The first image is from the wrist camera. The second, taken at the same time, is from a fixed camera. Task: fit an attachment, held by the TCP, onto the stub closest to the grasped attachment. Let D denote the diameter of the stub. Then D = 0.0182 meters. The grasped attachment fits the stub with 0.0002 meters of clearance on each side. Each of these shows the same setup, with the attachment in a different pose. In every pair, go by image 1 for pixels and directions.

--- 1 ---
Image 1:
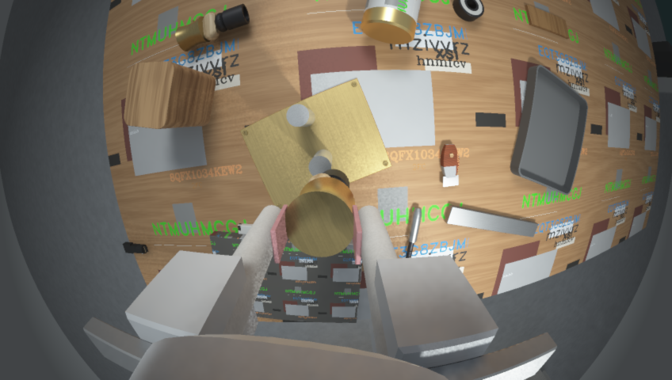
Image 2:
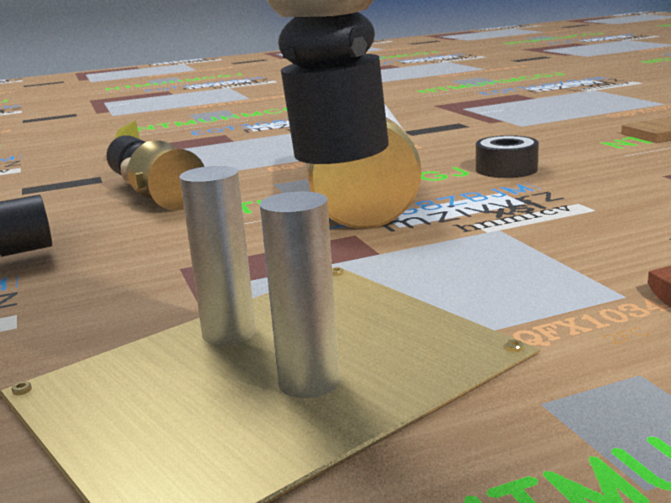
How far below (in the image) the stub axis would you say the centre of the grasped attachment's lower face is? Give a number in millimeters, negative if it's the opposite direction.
11
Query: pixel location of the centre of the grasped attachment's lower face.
(333, 184)

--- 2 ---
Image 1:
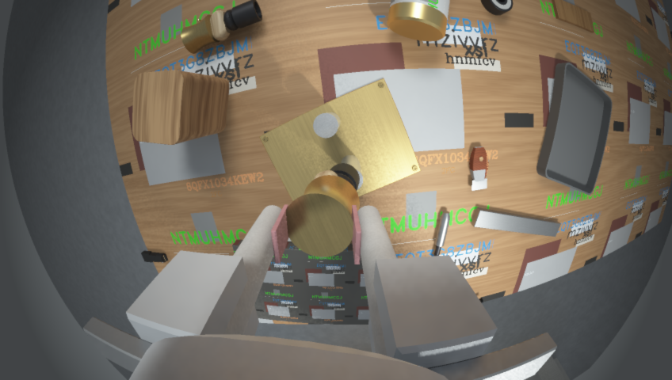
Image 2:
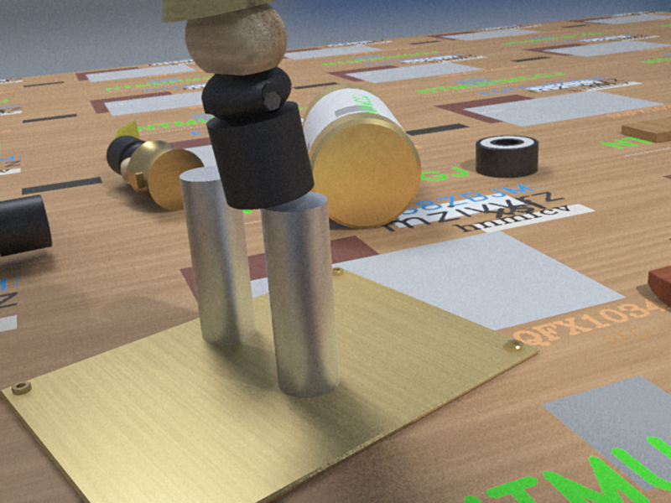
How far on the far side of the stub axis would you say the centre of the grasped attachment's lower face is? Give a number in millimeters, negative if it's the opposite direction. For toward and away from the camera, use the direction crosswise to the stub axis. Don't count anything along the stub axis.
-2
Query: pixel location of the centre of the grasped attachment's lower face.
(343, 178)

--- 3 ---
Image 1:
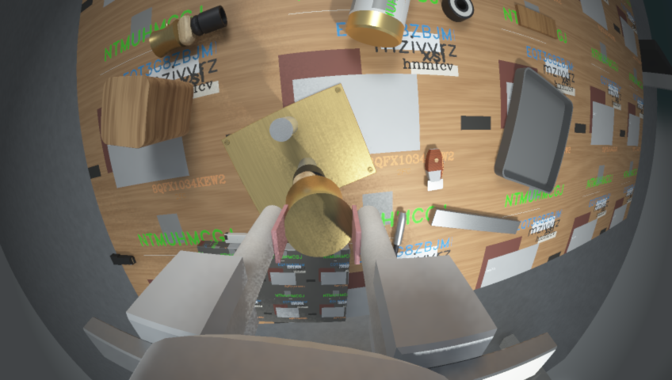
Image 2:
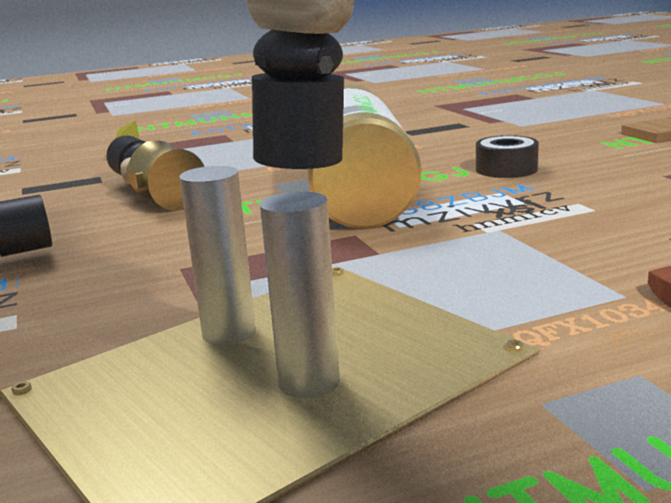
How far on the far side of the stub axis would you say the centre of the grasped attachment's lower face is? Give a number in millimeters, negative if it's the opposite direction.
-5
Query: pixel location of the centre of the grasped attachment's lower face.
(309, 180)

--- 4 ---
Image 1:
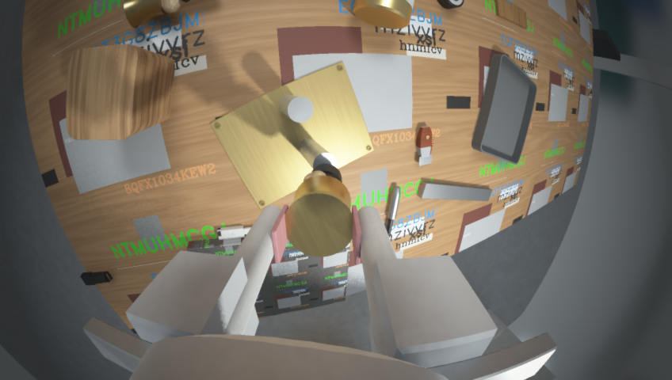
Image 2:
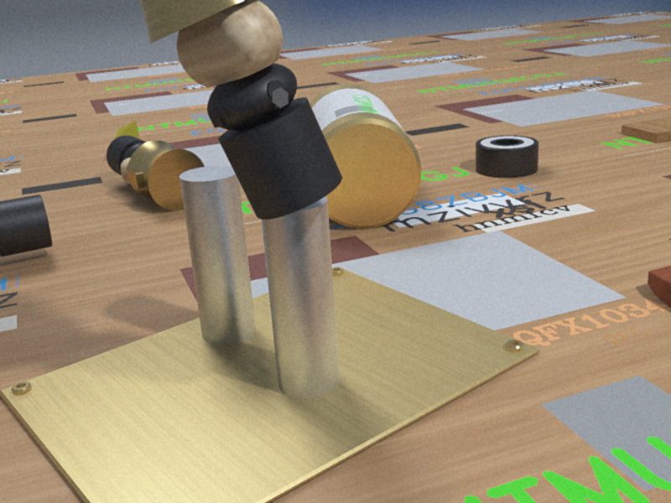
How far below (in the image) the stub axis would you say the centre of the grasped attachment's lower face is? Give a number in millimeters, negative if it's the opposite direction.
10
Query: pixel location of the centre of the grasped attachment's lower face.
(325, 179)
